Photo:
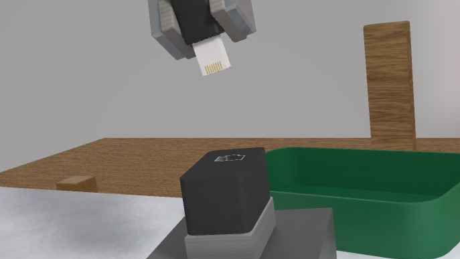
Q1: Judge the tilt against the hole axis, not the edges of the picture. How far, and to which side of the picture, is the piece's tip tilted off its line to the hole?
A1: 12° to the right

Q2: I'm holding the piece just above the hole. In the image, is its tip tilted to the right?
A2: Yes

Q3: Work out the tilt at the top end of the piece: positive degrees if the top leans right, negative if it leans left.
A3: -12°

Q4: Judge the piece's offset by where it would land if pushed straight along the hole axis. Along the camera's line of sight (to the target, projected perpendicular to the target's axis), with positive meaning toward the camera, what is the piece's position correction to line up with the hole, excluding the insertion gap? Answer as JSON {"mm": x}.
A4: {"mm": -4}

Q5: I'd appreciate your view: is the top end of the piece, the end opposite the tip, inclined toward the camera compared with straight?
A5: No

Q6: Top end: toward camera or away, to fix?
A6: toward
